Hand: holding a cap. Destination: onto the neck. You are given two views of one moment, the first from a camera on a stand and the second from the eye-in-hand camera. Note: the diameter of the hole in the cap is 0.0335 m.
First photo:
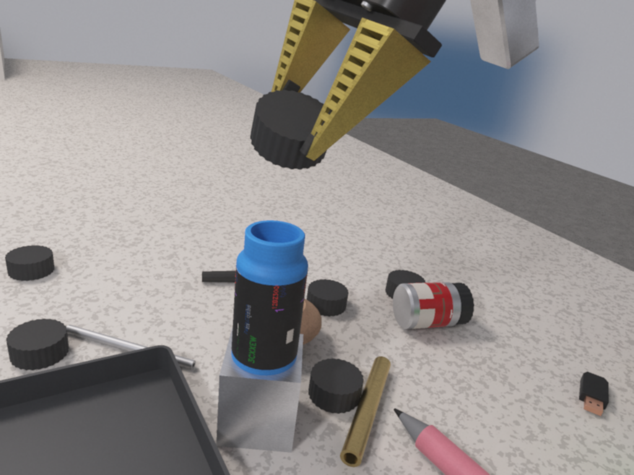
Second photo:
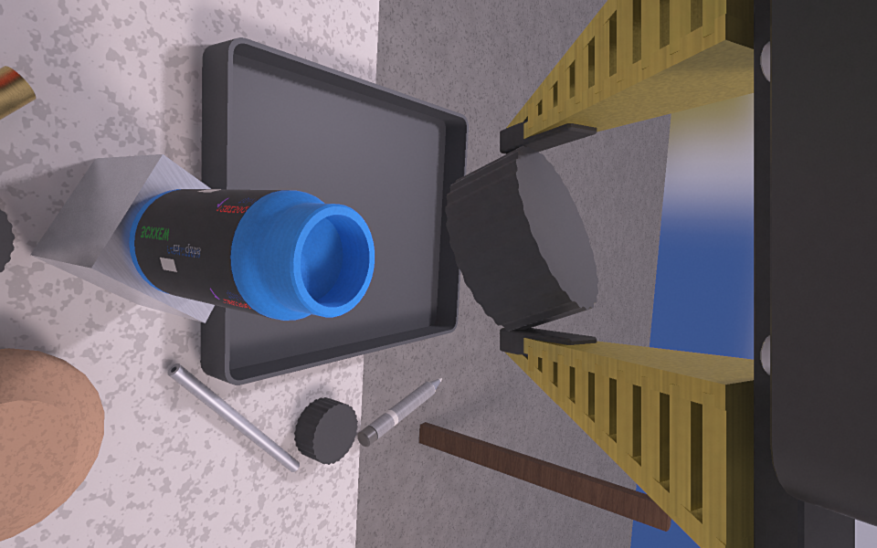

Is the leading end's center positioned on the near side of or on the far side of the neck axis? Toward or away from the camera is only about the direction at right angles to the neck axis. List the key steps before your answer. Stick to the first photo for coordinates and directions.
The first photo: leading end at (288, 142), neck at (275, 231)
The second photo: leading end at (493, 253), neck at (337, 261)
Let g be the gap along the axis, d the offset away from the first photo's camera, and s the offset to the right in the first photo
s ≈ 2.5 mm
In the first photo it looks 44.0 mm out along the axis: 0.91 g + 0.42 d = 44.0
In the second photo it looks -6.2 mm across the axis (down is positive): 0.93 d - 0.36 s = -6.2
Solving: g = 51.0 mm, d = -5.7 mm
So: Near side
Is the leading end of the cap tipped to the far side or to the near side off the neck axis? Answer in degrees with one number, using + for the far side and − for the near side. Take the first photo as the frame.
24
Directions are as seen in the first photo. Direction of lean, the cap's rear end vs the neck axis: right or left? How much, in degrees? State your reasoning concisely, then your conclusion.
Leading end at (288, 142)
10 mm back along its center line: (292, 126)
If it were straight, that would be at (290, 122)
The difference has a component of 2.8 px right
At about 2.1 px/mm, that's 2.8 / 2.1 = 1.3 mm
Its rear end leans asin(1.3 / 10) = 7° that way, so its leading end points left
So: 7° right
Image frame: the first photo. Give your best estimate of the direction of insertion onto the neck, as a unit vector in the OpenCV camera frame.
[-0.12, 0.90, 0.42]
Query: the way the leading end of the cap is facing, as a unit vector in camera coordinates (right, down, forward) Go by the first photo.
[-0.25, 0.63, 0.73]
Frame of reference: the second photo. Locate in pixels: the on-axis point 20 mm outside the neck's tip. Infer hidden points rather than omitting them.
(389, 267)
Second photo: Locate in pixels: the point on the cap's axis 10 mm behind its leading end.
(531, 237)
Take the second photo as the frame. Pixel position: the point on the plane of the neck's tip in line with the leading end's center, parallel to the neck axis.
(339, 239)
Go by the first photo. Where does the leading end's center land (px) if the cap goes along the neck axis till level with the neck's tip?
(279, 236)
